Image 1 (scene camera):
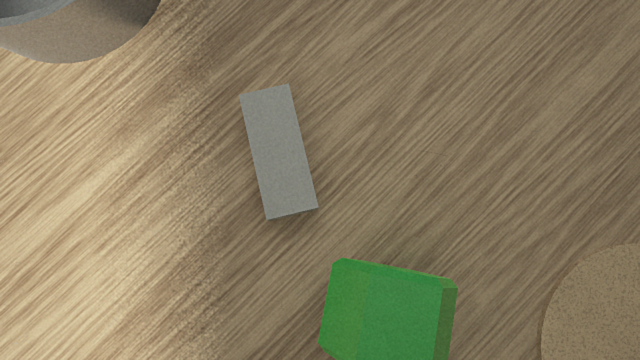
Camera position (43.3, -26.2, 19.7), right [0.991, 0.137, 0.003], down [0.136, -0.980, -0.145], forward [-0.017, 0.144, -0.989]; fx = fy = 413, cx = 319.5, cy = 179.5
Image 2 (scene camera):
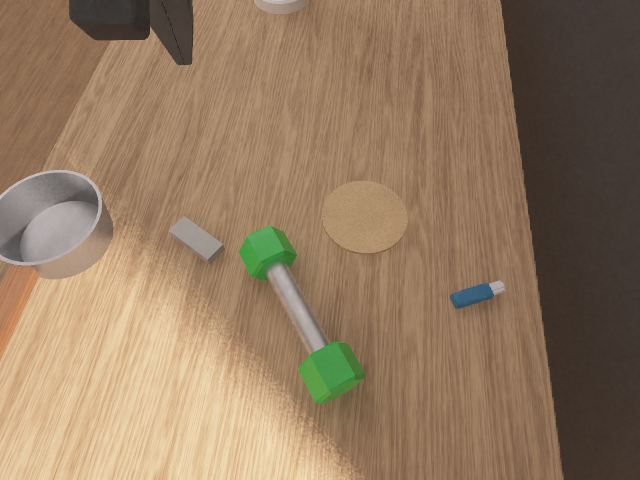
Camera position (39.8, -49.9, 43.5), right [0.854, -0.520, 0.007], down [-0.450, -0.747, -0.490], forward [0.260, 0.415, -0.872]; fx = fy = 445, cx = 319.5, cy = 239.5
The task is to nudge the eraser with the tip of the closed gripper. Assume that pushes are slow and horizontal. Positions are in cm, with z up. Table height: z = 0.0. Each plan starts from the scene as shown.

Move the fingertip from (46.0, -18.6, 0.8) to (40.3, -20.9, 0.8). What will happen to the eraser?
It slides, and turns counterclockwise by about 25° (seen from above).

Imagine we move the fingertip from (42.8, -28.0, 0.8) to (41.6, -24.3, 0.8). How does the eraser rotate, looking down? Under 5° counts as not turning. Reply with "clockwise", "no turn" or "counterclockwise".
no turn

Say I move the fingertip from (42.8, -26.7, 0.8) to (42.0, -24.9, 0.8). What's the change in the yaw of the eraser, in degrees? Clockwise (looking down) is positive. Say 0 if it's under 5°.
0
